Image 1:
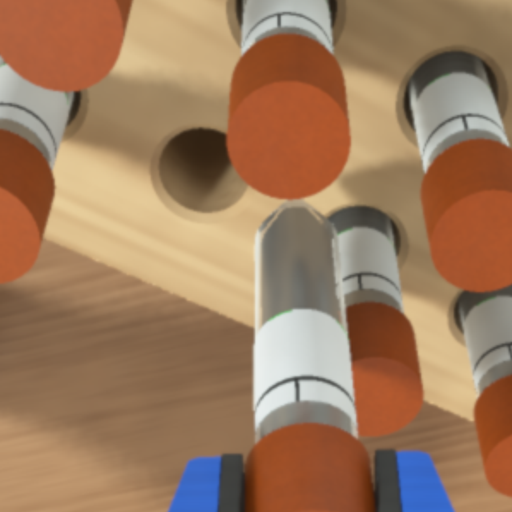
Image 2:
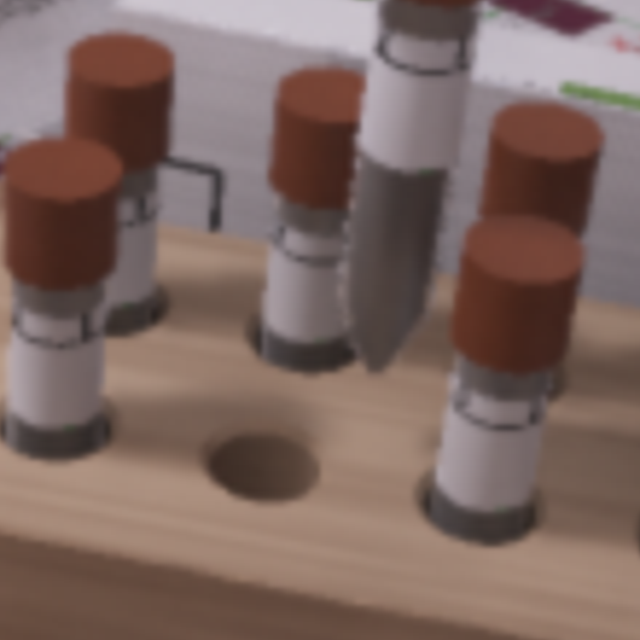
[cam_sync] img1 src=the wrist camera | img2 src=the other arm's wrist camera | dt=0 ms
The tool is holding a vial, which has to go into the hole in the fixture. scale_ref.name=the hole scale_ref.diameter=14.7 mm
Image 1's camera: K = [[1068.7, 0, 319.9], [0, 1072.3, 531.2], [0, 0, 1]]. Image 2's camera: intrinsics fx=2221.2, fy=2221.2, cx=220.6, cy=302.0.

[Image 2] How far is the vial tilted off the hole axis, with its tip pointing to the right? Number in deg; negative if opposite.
-1
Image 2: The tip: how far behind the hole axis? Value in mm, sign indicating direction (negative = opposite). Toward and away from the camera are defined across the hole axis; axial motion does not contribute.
6
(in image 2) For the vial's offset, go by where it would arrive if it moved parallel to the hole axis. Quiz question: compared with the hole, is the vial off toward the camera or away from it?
Away from it
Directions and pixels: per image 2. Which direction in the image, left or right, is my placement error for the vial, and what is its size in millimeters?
Right, 13 mm
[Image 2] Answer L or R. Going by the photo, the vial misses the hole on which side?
R
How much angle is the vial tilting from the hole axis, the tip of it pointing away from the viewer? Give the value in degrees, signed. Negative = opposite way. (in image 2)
1
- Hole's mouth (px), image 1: (204, 175)
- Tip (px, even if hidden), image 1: (294, 204)
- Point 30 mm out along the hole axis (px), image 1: (194, 281)
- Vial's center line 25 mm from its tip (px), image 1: (299, 301)
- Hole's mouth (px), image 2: (265, 460)
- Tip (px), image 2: (373, 372)
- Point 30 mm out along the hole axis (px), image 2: (283, 273)
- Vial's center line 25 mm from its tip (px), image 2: (398, 213)
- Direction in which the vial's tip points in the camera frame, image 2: [-0.08, 0.81, 0.59]
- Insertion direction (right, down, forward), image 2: [-0.06, 0.81, 0.58]
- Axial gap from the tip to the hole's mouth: 12 mm
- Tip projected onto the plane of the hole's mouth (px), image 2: (365, 441)
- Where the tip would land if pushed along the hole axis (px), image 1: (293, 167)
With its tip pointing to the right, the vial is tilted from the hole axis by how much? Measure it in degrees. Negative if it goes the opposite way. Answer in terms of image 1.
-1
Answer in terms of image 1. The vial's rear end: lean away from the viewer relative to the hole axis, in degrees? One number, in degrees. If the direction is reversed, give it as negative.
1
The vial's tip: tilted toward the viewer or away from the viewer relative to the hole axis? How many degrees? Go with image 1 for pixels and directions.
Toward, 1°
